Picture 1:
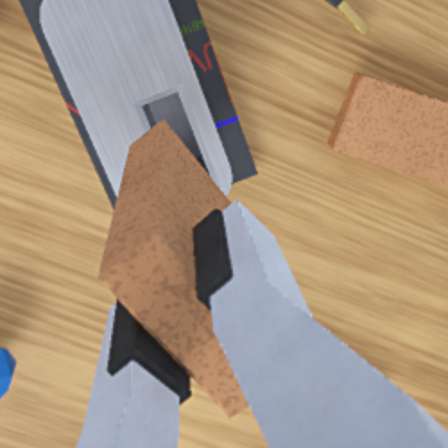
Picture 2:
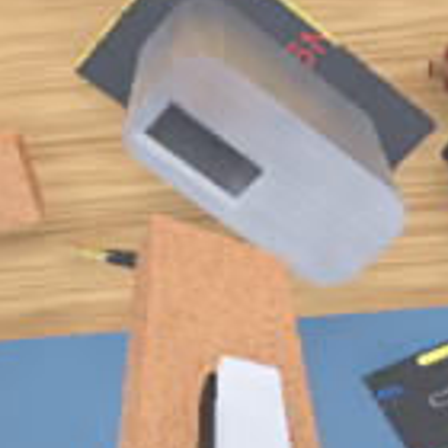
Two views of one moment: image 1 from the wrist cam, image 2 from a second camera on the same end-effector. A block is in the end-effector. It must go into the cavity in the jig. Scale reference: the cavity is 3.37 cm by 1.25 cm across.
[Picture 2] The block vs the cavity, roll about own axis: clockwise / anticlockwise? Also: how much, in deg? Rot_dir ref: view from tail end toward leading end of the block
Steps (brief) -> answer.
Across its leading end, its midline runs from (149, 231) to (269, 272)
Matched to the cavity, that would run from (159, 216) to (259, 286)
So it's rolled about 17° anticlockwise
Answer: 17° anticlockwise

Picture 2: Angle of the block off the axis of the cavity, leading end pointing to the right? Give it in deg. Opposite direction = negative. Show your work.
Leading end at (210, 252)
30 mm back along its center line: (214, 331)
If it were straight, that would be at (210, 337)
The difference has a component of 3.9 px to the right
At about 4.96 px/mm, that's 3.9 / 4.96 = 0.8 mm
Its tail end leans asin(0.8 / 30) = 2° that way, so its leading end points to the left
Answer: -2

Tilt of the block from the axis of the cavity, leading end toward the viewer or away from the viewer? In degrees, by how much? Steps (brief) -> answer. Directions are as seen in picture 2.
If it were straight, the block would be seen about 34° from end-on
It's seen about 31° from end-on
Its tail end leans 34 - 31 = 3° toward the viewer, so its leading end points away from the viewer
Answer: 3° away

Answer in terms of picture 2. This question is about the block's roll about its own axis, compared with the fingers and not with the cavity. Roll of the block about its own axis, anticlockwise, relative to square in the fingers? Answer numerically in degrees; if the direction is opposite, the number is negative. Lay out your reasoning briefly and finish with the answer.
Across its leading end, its midline runs from (149, 231) to (269, 272)
Square in the fingers, that would run from (147, 236) to (271, 267)
So it's rolled about 6° clockwise
Answer: -6
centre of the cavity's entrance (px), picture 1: (178, 147)
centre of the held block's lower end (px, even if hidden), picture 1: (185, 178)
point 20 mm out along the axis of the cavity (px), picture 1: (182, 163)
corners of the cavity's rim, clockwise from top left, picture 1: (141, 106), (178, 92), (214, 186), (179, 199)
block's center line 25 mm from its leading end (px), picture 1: (188, 212)
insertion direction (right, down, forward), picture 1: [-0.08, -0.33, 0.94]
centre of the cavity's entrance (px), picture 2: (204, 155)
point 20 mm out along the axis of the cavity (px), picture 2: (203, 192)
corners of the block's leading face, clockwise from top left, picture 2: (156, 215), (277, 257), (262, 287), (142, 247)
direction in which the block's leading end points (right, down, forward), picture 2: [-0.04, -0.37, 0.93]
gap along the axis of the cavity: 44.7 mm
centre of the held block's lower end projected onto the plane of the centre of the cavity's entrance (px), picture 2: (210, 160)
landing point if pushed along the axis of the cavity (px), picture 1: (176, 140)

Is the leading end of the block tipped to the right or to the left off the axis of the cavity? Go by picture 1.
right

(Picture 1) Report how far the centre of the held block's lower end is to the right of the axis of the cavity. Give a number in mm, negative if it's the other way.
-0.7

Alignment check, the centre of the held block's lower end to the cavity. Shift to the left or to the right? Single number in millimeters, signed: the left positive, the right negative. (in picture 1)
-0.7
